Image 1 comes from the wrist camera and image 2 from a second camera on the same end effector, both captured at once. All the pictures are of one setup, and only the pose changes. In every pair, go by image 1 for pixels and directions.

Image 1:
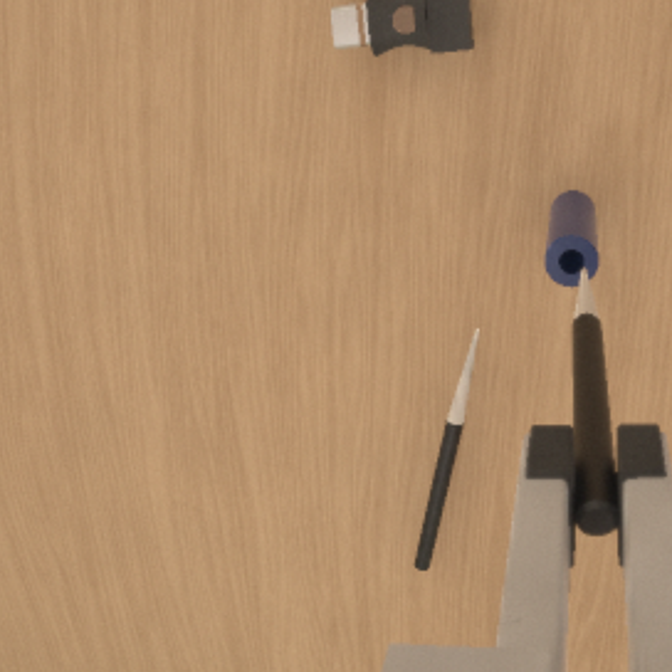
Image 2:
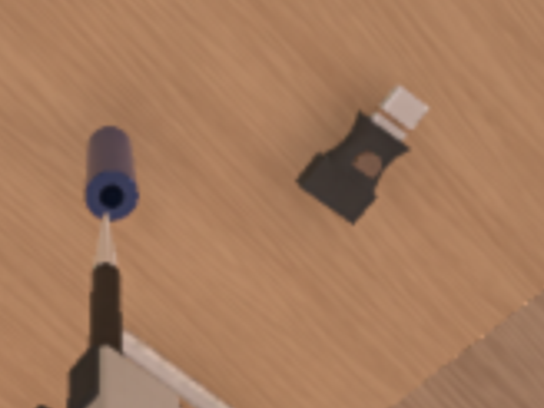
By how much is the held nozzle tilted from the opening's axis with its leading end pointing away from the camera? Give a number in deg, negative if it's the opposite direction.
0

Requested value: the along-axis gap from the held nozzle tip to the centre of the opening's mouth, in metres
0.0091

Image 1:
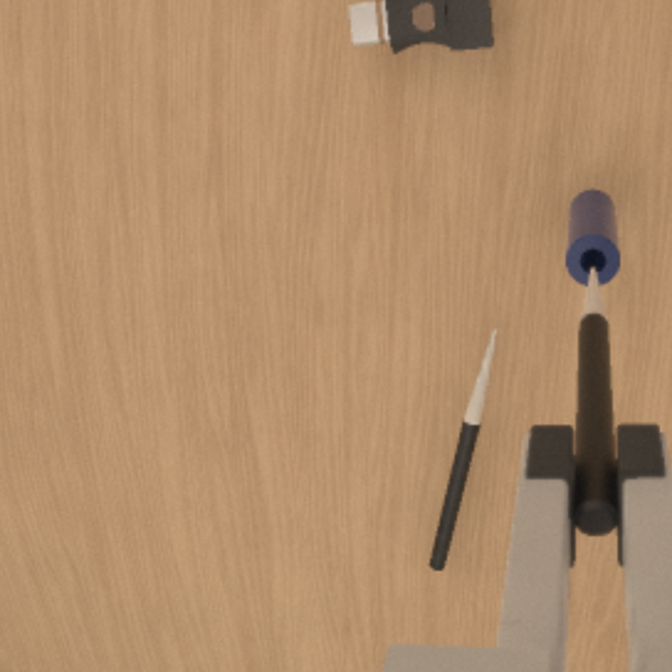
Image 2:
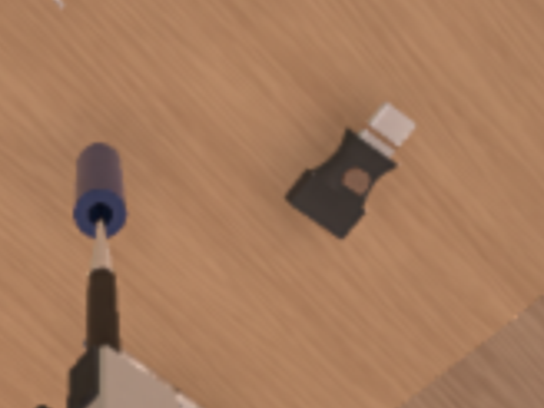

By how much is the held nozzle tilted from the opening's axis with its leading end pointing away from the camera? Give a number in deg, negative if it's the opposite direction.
0

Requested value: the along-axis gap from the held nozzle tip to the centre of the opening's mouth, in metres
0.0077

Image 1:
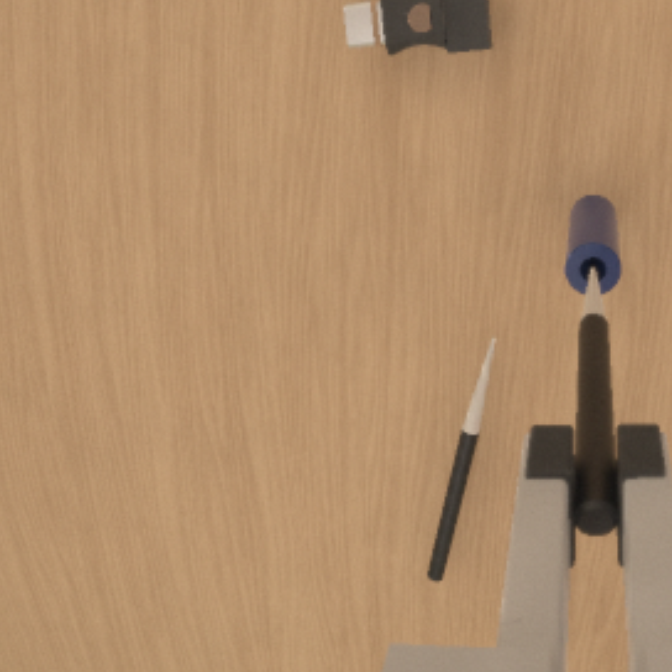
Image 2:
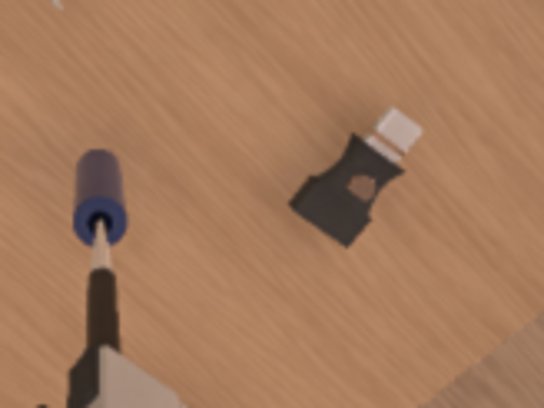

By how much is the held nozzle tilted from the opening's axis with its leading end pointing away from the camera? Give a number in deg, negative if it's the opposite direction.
0

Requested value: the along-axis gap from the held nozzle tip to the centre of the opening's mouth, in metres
0.0002

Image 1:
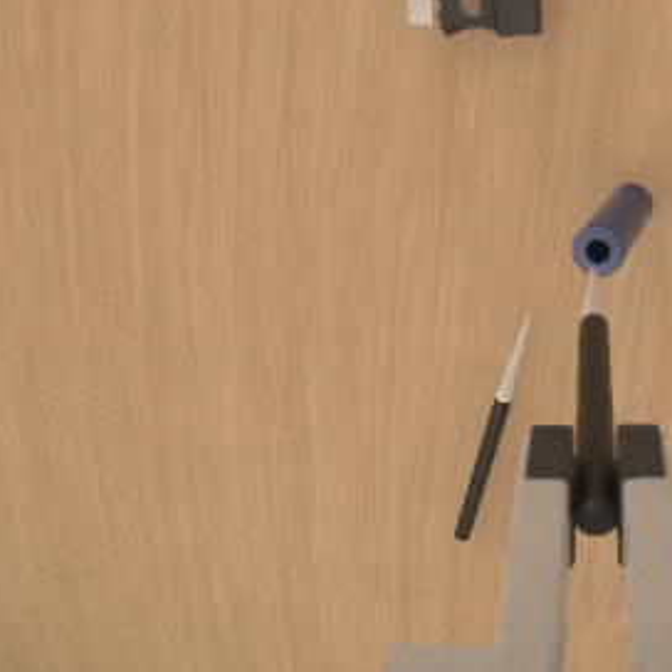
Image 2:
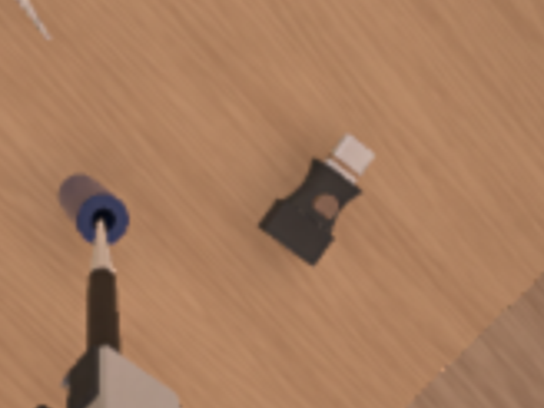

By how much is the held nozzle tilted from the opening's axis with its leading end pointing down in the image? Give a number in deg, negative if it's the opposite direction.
0

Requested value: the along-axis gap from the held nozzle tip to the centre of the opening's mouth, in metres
0.0099
